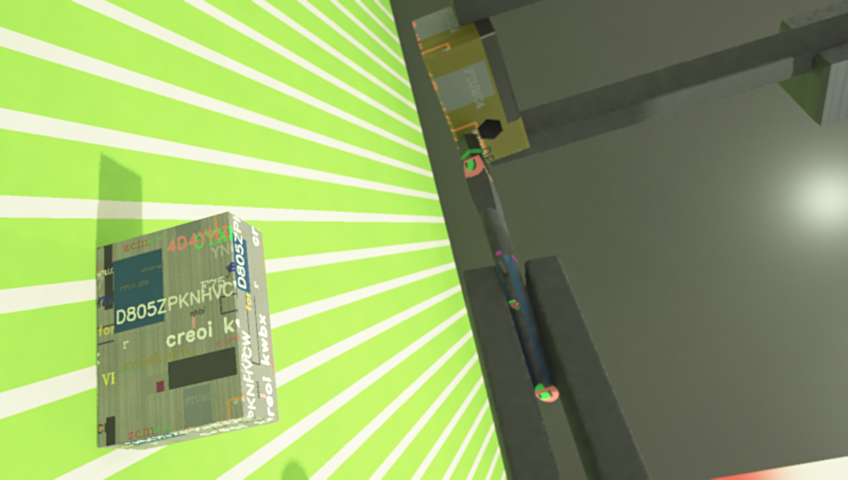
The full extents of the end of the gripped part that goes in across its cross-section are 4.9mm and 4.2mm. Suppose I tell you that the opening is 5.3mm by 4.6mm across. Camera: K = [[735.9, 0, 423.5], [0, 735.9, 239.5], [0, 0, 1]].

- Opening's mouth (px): [490, 129]
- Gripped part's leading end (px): [467, 140]
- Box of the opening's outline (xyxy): [478, 119, 502, 138]
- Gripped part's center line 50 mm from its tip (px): [536, 358]
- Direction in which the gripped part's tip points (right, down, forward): [-0.19, -0.80, 0.57]
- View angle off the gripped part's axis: 49 degrees
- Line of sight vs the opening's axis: 38 degrees
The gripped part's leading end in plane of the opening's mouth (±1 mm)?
Yes
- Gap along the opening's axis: 0.6 mm
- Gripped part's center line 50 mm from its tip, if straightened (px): [529, 328]
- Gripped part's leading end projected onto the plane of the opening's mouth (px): [467, 139]
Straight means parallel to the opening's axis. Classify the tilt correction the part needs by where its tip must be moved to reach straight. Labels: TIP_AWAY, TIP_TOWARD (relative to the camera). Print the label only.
TIP_AWAY
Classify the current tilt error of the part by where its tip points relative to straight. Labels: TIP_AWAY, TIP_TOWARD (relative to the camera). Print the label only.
TIP_TOWARD
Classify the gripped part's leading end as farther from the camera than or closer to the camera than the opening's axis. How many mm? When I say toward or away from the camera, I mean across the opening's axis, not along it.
Farther, 0.3 mm
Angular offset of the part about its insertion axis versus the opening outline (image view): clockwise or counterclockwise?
counterclockwise
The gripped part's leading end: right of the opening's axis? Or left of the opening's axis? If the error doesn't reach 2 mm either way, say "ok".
Left
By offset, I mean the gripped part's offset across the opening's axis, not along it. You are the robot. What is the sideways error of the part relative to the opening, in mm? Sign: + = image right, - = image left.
-5.1 mm
